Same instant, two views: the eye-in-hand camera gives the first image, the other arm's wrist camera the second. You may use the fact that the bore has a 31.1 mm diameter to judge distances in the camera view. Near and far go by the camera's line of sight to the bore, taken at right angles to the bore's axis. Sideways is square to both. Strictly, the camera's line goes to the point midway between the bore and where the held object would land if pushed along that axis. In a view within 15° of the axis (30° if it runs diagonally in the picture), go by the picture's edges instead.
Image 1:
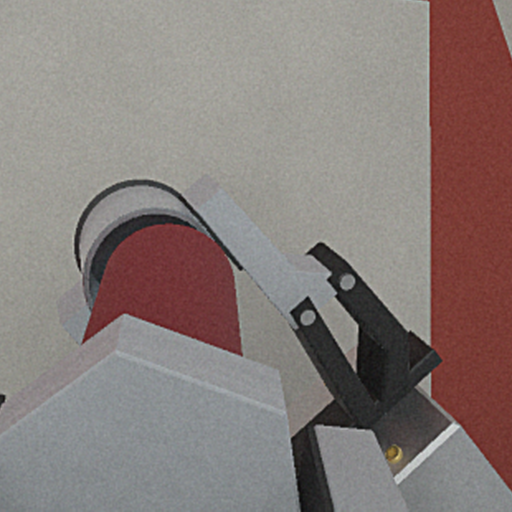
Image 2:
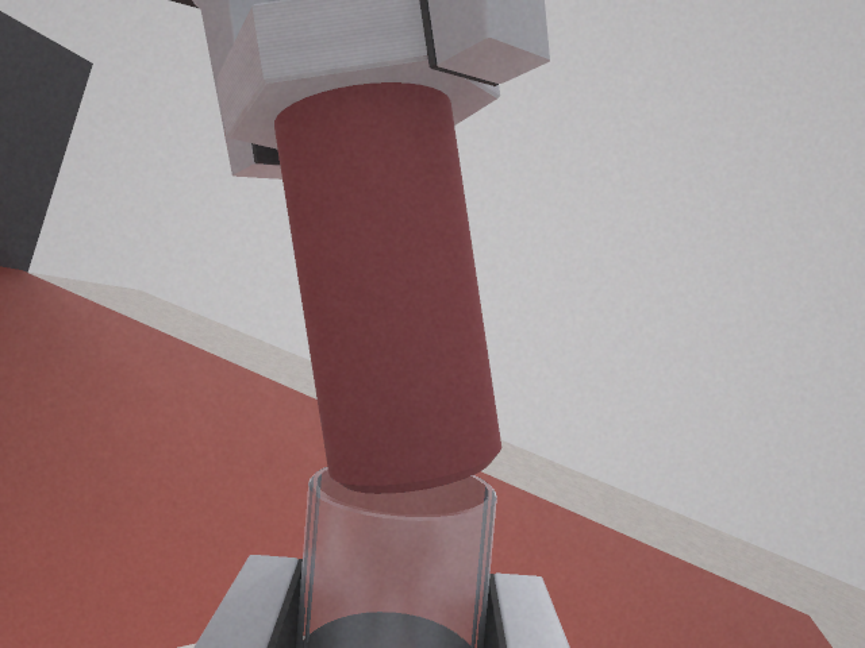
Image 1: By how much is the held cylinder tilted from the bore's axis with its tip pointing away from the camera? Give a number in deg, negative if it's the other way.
-3
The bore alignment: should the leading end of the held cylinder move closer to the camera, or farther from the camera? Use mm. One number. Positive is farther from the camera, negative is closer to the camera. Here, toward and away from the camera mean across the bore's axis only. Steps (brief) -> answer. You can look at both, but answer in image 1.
Image 1: tip at (169, 283), bore at (154, 277)
Image 2: tip at (417, 467), bore at (403, 483)
Let g be the gap along the axis, d the offset away from image 1's camera, and s the offset to the right in image 1
s ≈ 2.7 mm
In image 1 it looks 2.7 mm out along the axis: 0.3 g + 0.95 d - 0.02 s = 2.7
In image 2 it looks 2.9 mm out along the axis: 0.96 g - 0.29 d - 0.08 s = 2.9
Solving: g = 3.8 mm, d = 1.7 mm
Answer: -1.7
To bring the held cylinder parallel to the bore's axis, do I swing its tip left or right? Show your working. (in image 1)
Tip at (169, 283)
50 mm back along its center line: (156, 408)
If it were straight, that would be at (211, 368)
The difference has a component of 67.9 px left
At about 6.01 px/mm, that's 67.9 / 6.01 = 11.3 mm
Its rear end leans asin(11.3 / 50) = 13° that way, so its tip points right
Answer: left
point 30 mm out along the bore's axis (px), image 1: (172, 319)
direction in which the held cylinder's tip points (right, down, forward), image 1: [0.01, -0.21, 0.98]
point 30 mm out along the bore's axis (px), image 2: (417, 320)
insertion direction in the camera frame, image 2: [-0.08, 1.00, 0.04]
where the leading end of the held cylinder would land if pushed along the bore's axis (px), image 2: (415, 488)
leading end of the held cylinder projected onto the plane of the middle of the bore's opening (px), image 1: (167, 278)
